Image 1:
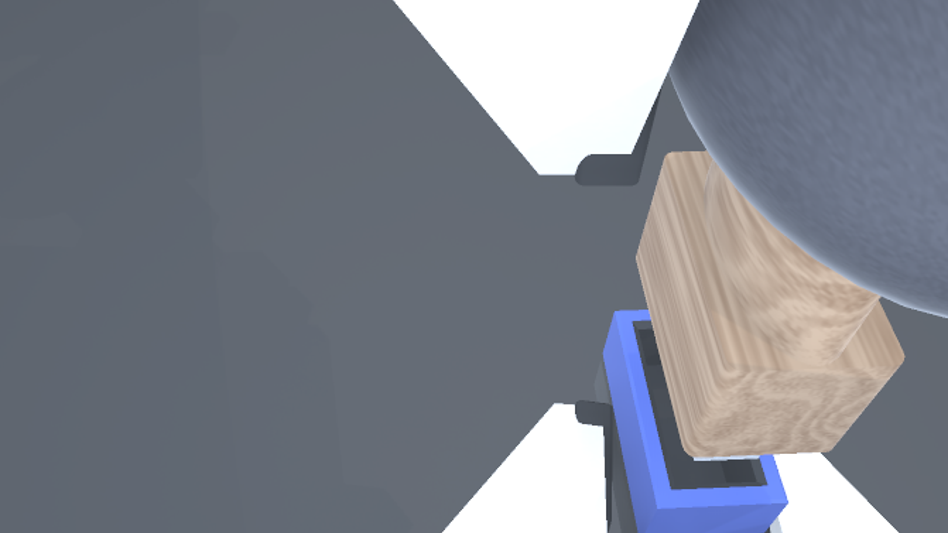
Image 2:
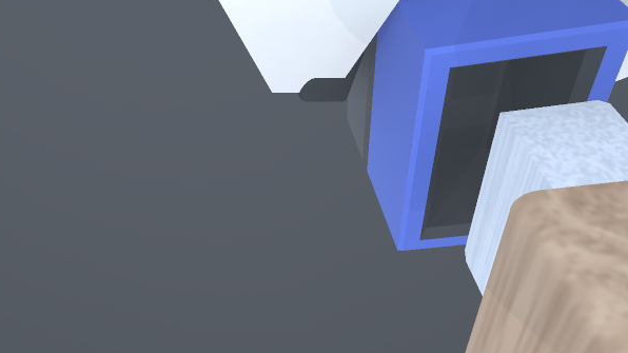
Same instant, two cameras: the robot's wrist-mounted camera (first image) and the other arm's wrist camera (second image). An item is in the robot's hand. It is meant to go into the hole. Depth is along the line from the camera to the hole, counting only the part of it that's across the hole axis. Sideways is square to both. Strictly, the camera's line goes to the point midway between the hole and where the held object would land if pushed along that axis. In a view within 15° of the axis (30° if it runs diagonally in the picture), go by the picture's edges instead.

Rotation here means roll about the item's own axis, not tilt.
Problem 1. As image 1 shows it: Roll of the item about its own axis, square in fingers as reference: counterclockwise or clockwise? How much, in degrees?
counterclockwise, 2°
